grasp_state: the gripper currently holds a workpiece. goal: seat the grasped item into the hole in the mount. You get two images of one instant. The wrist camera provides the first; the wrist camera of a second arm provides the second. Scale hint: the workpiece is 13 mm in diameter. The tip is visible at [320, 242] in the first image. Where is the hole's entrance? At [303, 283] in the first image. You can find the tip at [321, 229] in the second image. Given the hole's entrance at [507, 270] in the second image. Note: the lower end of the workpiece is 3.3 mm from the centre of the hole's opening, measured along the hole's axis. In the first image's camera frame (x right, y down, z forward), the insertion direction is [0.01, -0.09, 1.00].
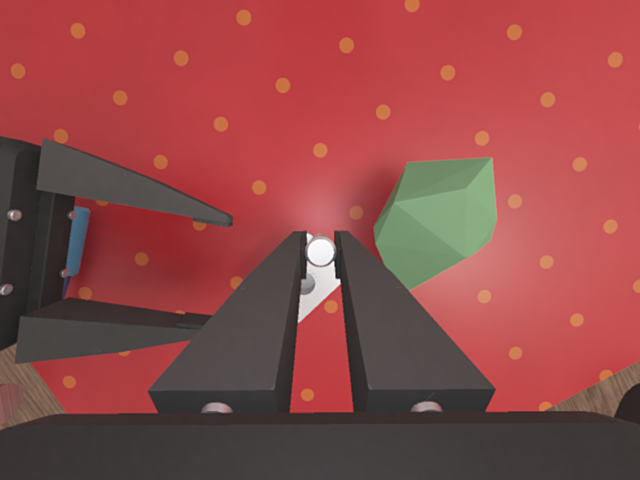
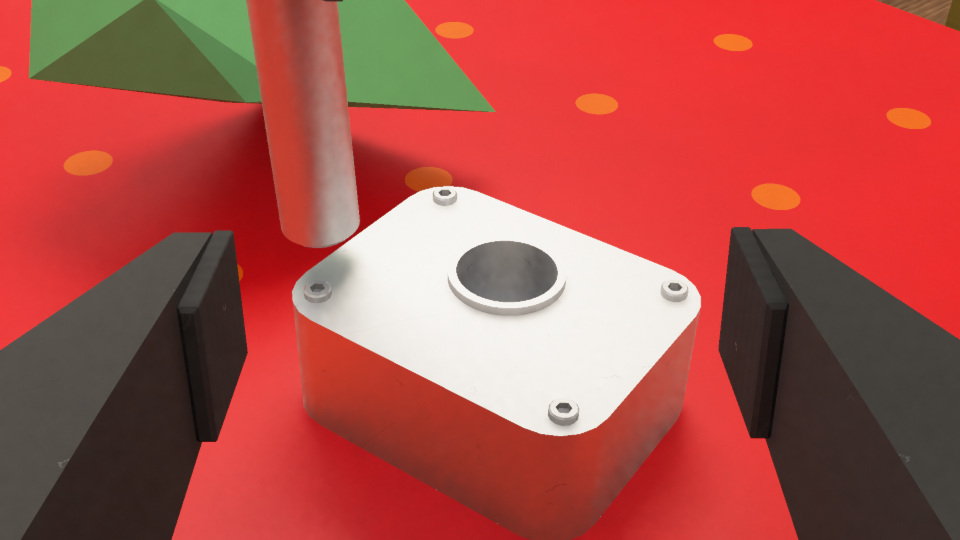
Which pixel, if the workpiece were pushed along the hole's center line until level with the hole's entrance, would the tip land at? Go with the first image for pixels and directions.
[320, 241]
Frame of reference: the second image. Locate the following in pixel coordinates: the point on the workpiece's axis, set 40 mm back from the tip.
[292, 4]
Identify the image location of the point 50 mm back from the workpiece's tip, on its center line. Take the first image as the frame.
[320, 248]
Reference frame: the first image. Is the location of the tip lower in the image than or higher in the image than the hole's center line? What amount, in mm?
Higher, 29 mm
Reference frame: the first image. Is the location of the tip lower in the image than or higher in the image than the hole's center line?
Higher
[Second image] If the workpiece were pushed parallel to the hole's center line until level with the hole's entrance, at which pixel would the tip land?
[322, 245]
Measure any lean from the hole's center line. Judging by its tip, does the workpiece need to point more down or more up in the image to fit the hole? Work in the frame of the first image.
up
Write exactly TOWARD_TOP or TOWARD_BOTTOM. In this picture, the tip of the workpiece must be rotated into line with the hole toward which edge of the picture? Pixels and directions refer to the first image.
TOWARD_TOP
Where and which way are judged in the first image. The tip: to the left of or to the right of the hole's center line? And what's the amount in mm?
Right, 12 mm
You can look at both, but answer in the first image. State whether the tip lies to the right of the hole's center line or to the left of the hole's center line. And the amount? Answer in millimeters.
Right, 12 mm
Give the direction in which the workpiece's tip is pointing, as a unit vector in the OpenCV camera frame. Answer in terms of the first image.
[0.00, -0.05, 1.00]
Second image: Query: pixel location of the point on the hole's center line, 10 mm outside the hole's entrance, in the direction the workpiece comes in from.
[509, 220]
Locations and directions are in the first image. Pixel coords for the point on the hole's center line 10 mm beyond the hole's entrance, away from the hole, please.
[302, 287]
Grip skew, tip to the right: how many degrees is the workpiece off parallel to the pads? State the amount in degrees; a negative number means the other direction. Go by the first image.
0
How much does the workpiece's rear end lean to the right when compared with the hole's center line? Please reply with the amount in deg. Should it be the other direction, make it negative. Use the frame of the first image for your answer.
0
